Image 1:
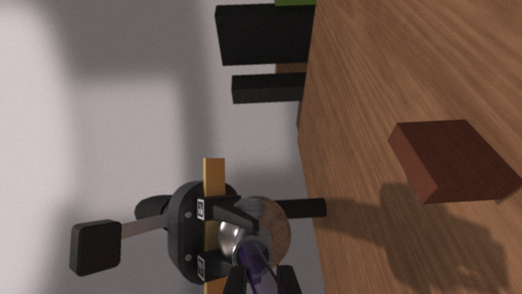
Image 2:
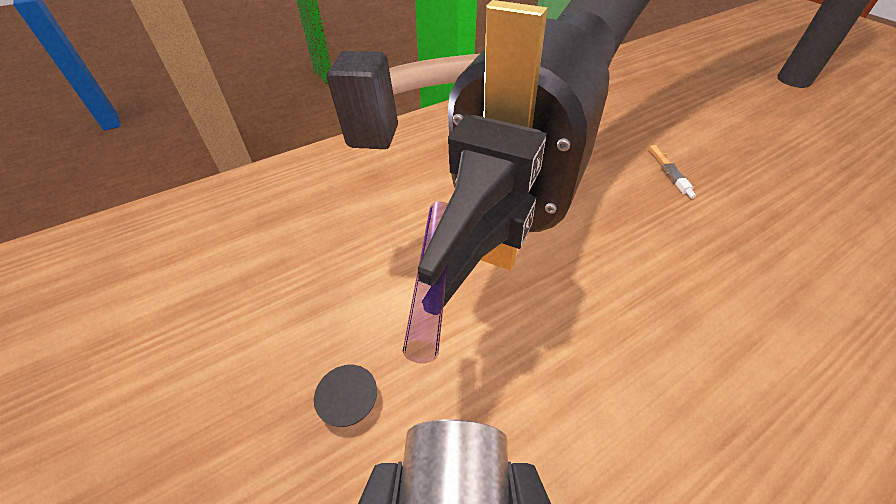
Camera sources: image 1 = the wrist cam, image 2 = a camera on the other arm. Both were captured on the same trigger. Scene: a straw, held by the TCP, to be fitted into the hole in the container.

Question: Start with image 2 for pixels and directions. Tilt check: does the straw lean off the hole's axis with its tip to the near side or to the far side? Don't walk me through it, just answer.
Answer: near side

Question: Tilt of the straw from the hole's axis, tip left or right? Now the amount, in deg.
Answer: 1° left
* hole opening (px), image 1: (252, 257)
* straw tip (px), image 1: (249, 251)
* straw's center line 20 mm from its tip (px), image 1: (256, 267)
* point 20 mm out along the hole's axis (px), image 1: (251, 272)
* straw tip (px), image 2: (420, 352)
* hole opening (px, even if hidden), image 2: (456, 435)
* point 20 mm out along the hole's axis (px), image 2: (460, 359)
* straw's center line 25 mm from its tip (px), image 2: (429, 290)
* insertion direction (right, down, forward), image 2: [-0.05, 0.75, -0.66]
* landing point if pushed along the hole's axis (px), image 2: (411, 432)
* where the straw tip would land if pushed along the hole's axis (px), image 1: (250, 238)

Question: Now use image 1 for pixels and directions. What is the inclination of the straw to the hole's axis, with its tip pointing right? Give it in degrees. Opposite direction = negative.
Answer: -12

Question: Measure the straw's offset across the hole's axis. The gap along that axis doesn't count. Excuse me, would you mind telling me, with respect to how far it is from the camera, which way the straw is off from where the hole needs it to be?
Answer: Too near the camera

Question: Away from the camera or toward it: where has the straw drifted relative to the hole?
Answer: Toward it
